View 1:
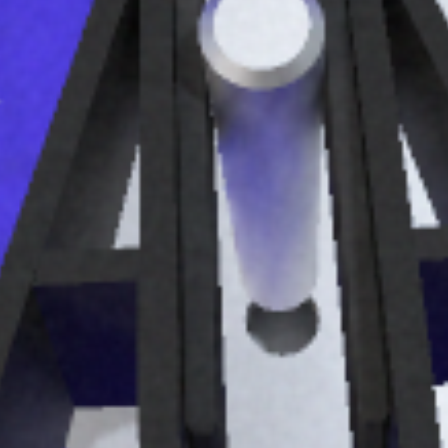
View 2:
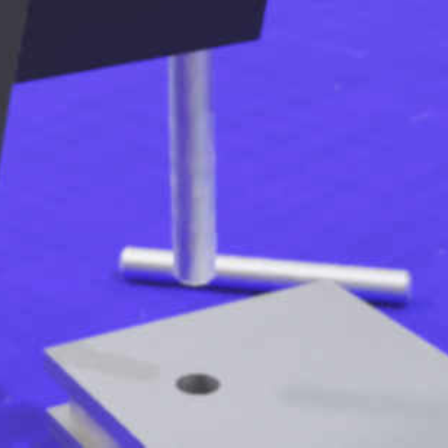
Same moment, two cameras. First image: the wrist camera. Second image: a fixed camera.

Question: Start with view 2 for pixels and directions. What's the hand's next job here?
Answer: It's lined up and straight, so push it straight in.
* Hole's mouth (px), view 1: (282, 319)
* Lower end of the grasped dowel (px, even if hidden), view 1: (278, 274)
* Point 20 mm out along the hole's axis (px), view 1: (278, 258)
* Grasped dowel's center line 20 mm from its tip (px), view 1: (273, 195)
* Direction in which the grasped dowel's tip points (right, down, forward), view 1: [0.07, 0.41, 0.91]
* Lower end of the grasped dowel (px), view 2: (195, 277)
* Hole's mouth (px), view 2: (197, 384)
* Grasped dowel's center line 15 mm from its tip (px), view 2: (192, 170)
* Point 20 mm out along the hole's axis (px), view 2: (194, 245)
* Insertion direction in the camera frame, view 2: [0.08, 0.95, 0.30]
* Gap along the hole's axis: 15.4 mm
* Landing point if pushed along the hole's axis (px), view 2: (197, 384)
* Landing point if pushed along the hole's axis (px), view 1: (281, 319)
